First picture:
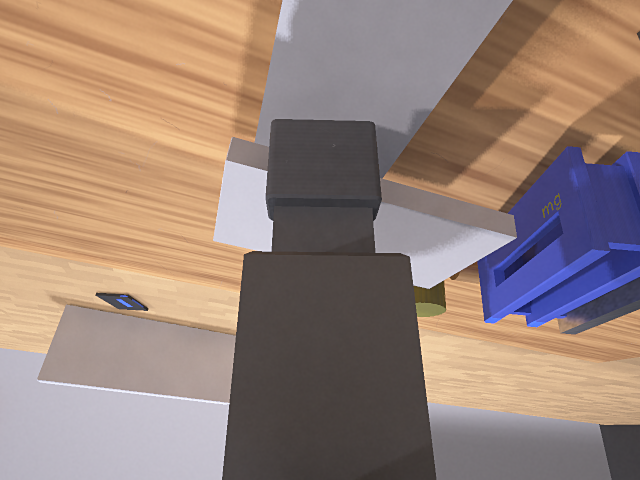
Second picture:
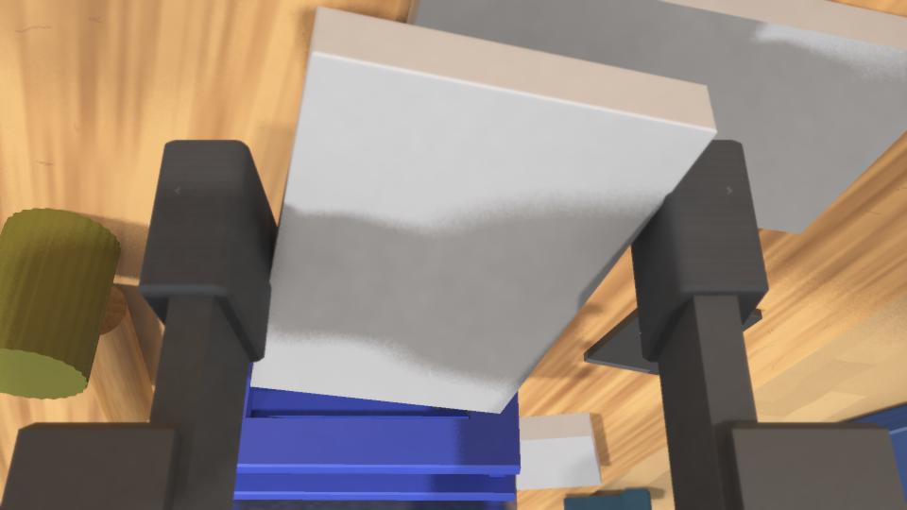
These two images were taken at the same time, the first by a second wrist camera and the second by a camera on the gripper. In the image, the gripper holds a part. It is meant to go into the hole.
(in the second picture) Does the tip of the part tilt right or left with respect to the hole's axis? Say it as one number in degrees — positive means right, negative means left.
-15
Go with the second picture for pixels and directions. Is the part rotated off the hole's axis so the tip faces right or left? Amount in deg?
Left, 15°
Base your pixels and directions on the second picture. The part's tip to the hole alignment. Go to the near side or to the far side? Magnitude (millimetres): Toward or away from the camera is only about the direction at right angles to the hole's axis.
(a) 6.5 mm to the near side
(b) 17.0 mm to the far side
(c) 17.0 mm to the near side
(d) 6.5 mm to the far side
d
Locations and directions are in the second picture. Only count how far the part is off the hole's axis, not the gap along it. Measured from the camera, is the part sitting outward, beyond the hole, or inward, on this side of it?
Inward
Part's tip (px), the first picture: (466, 257)
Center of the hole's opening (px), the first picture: (522, 254)
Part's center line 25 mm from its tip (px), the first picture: (388, 238)
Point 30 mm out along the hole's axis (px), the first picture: (426, 246)
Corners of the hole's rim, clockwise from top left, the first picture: (493, 269), (558, 211), (563, 233), (495, 287)
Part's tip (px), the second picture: (379, 382)
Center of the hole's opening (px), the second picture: (358, 400)
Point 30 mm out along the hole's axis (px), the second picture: (341, 324)
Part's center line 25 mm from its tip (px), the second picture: (414, 306)
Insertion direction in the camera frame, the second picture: [0.00, 0.54, 0.84]
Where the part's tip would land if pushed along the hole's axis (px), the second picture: (387, 428)
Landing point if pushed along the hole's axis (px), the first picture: (535, 263)
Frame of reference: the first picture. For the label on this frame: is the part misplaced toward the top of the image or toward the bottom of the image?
Bottom
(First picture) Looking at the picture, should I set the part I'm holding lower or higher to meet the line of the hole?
higher
